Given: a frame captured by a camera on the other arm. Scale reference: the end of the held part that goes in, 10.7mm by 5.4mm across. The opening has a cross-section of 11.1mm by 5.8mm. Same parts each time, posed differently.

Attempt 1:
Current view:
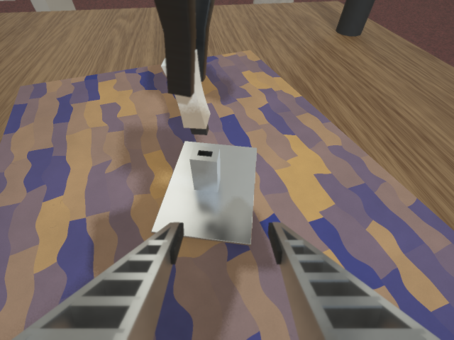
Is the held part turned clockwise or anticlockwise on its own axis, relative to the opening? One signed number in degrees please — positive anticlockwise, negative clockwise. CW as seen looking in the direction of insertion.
-3
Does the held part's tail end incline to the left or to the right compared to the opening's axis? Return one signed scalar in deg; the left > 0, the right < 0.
7
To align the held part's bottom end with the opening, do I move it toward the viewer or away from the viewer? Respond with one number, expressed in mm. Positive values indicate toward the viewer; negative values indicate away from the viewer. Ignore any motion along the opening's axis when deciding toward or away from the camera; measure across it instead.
-4.3
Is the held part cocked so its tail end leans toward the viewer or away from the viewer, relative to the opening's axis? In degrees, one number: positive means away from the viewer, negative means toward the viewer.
-8
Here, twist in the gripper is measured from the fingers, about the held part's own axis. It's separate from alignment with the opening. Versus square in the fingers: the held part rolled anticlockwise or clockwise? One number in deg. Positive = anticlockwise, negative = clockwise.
-1
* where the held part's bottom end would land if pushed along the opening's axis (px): (202, 157)
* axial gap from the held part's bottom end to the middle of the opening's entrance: 24.4 mm

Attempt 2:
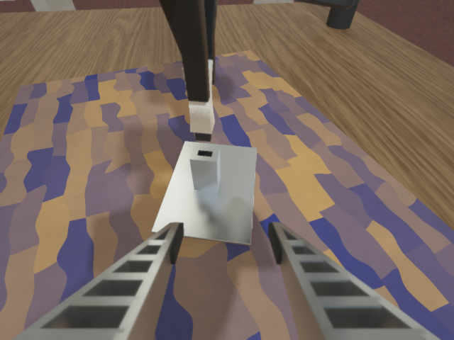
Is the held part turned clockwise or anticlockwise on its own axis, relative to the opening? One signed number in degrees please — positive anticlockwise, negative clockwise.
0
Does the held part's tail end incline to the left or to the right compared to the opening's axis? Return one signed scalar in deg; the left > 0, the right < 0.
0
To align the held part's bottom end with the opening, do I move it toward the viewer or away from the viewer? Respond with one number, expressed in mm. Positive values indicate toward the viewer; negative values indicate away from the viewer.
0.0
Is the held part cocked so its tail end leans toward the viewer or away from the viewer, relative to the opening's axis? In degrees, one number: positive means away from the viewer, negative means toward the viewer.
0
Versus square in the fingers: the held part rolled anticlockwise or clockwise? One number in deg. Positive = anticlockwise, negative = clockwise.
0
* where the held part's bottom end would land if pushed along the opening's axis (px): (205, 153)
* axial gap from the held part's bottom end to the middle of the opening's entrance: 14.6 mm

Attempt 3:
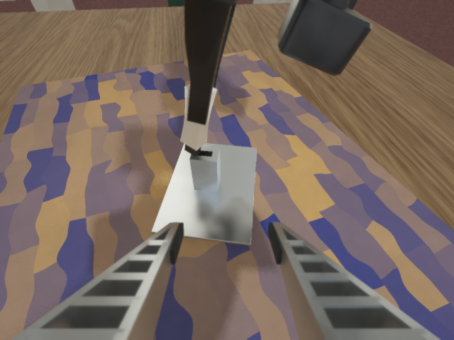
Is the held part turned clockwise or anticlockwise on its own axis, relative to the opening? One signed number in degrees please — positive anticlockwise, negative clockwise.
-24
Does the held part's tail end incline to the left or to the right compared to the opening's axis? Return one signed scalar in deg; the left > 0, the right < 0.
-11
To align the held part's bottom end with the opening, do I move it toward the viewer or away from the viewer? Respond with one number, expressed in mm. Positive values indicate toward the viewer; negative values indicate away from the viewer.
1.9
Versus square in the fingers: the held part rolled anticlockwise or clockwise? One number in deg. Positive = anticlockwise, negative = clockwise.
-24
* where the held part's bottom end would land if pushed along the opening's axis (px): (192, 153)
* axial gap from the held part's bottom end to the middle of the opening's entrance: 1.3 mm

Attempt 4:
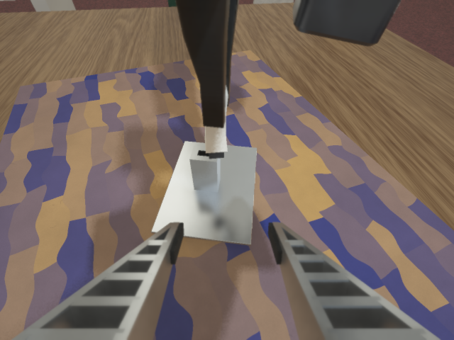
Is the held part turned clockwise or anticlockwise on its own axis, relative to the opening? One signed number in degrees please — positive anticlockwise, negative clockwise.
14
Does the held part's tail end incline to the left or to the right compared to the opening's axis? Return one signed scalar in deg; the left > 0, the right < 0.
1
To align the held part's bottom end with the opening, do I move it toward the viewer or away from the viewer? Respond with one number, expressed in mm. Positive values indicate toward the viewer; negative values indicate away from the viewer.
-9.7
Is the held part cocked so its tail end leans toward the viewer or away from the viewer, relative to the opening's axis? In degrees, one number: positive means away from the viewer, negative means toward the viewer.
-3
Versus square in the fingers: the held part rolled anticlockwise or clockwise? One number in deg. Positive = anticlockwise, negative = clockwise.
14
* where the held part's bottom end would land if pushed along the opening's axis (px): (216, 162)
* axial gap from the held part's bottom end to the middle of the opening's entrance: 6.5 mm

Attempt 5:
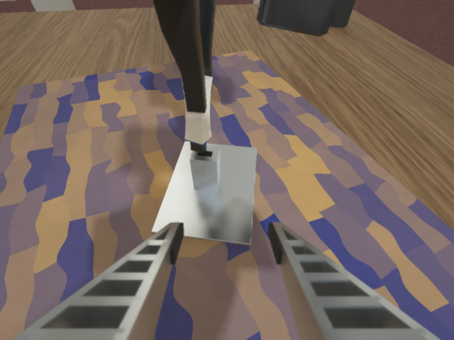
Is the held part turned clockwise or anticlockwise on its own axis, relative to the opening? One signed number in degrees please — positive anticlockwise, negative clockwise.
-19
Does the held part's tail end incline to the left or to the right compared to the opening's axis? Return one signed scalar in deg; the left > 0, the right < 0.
-4
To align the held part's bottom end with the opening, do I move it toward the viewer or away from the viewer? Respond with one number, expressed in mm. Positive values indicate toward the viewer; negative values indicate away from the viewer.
1.2
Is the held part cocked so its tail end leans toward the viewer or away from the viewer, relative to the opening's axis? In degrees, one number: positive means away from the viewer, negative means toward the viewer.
11
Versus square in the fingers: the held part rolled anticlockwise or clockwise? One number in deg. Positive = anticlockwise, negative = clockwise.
-19
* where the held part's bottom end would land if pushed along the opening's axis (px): (198, 152)
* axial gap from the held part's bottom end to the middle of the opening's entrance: 2.6 mm

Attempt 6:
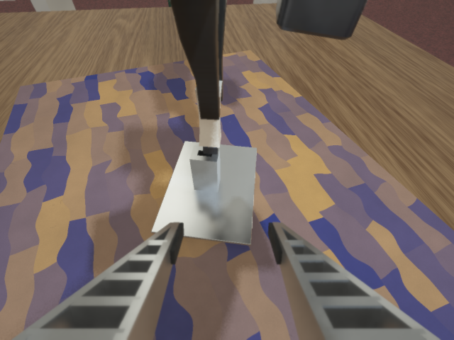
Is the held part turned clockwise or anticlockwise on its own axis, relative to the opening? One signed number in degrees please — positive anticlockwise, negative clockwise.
3
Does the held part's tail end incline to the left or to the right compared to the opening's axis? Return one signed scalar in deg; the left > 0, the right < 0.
-1
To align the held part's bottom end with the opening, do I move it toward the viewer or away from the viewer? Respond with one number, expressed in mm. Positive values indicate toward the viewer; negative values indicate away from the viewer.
-0.8
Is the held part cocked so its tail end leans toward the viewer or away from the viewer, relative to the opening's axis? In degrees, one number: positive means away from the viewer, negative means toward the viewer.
1
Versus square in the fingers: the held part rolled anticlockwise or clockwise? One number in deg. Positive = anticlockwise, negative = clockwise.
0
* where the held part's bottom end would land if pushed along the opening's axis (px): (210, 153)
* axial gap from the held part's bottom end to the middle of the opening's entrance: 2.2 mm

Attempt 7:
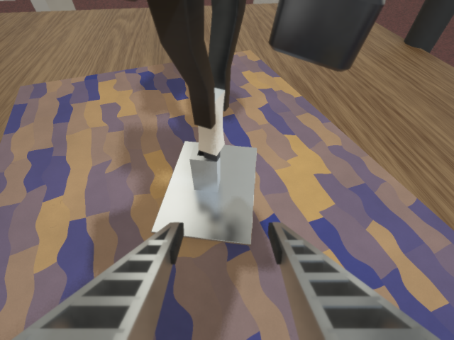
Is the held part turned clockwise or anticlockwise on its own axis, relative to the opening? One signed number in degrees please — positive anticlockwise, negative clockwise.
-17
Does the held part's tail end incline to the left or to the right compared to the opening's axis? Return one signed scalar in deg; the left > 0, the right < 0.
0
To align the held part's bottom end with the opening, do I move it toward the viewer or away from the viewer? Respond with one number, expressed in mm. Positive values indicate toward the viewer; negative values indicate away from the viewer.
-5.1
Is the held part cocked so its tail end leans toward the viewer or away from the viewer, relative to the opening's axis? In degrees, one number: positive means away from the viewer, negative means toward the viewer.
0
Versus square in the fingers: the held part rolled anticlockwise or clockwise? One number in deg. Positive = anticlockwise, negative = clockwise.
0
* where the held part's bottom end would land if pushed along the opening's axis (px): (212, 157)
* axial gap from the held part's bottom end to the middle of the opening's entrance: 0.3 mm
